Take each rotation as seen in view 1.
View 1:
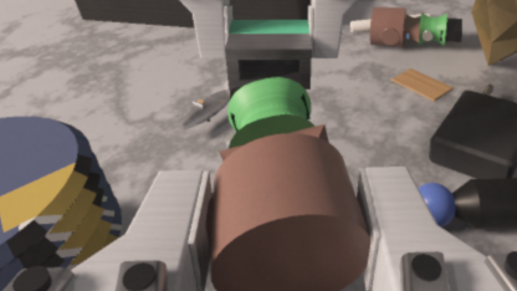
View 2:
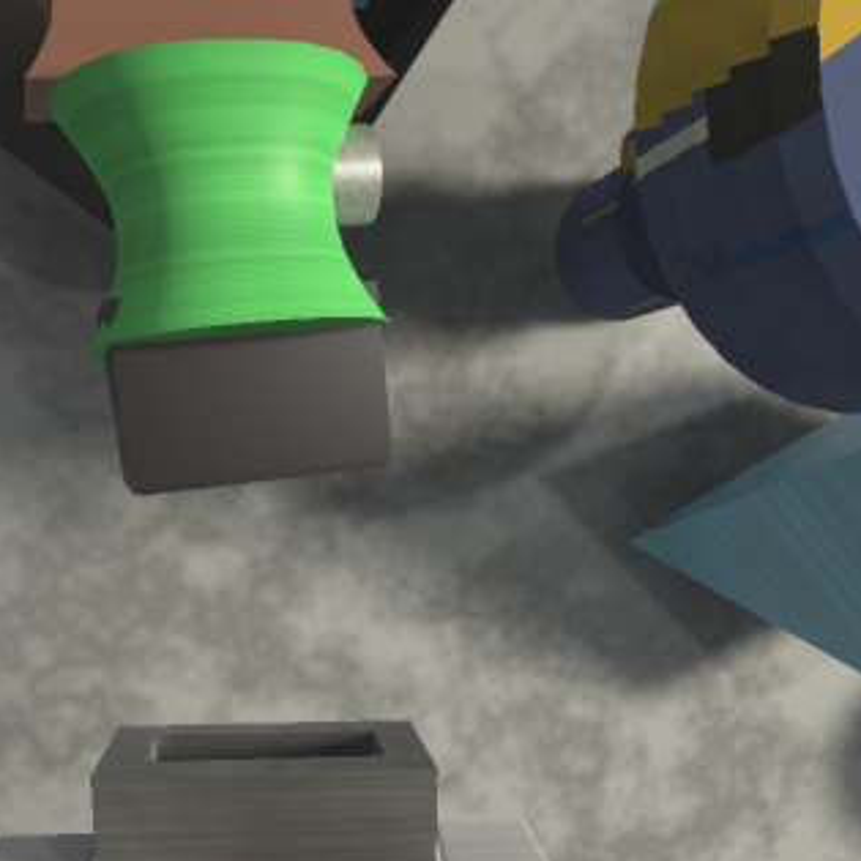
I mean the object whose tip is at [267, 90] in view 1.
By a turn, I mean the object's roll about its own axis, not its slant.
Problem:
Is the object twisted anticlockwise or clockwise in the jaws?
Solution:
Anticlockwise
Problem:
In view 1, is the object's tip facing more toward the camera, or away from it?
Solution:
Away
